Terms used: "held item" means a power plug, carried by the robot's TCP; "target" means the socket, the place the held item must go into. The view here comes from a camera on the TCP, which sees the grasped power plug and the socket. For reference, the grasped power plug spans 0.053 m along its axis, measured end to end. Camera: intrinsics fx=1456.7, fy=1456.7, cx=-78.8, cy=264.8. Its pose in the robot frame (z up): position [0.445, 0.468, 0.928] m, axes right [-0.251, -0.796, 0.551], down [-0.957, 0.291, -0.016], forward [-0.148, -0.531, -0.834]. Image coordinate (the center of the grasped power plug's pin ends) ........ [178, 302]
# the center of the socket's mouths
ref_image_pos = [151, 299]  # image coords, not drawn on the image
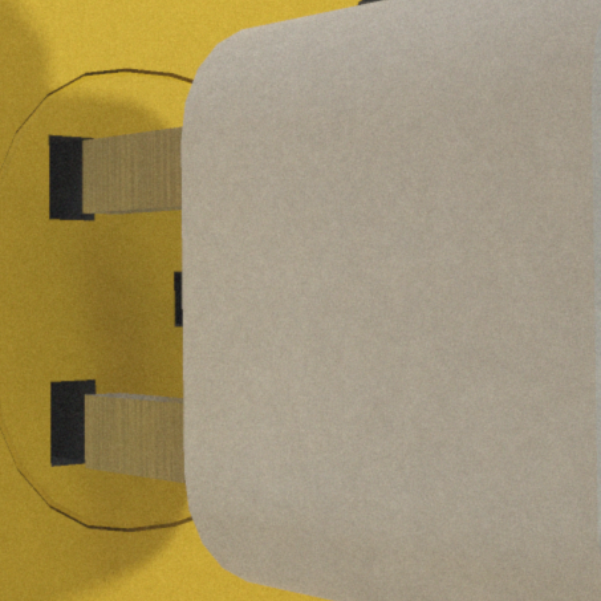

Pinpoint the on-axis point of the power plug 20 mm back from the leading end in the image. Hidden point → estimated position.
[353, 303]

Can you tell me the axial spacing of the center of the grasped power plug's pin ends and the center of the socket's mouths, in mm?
4.2

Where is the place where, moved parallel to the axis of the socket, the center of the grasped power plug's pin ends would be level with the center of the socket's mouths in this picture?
[147, 302]

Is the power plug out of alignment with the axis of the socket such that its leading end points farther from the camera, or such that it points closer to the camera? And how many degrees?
0°

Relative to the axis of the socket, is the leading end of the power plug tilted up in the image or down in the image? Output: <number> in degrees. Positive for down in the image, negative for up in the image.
0

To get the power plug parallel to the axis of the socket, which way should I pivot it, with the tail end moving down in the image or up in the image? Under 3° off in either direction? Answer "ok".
ok

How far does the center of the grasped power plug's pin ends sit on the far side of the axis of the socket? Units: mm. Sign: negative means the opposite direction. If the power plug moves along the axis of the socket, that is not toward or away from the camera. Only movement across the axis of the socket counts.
-0.6

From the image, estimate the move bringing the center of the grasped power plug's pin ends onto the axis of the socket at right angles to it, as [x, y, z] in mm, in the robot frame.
[0.1, -0.6, 0.0]

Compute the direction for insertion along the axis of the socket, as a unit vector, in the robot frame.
[0.00, 0.00, -1.00]

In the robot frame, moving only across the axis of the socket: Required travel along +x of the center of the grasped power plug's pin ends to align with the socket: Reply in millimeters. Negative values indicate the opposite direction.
0.1
